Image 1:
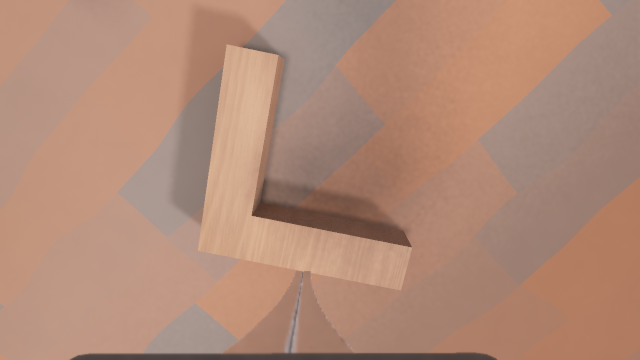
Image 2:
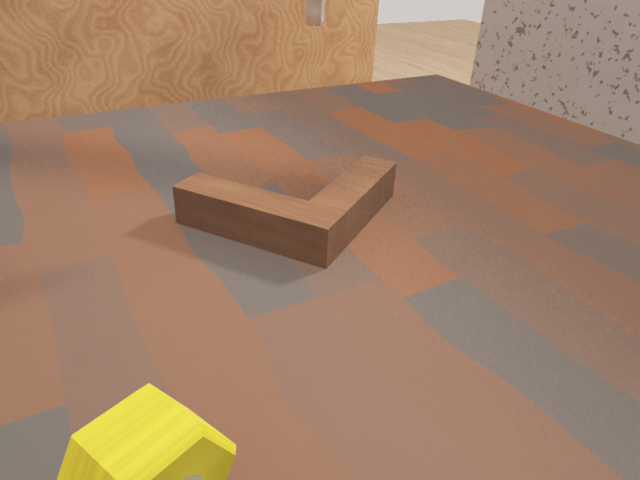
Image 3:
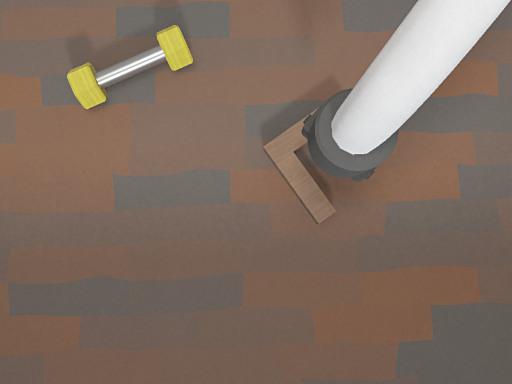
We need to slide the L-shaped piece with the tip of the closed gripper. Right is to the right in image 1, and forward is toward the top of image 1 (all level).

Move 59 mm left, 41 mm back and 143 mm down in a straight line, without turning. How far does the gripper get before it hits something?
About 124 mm
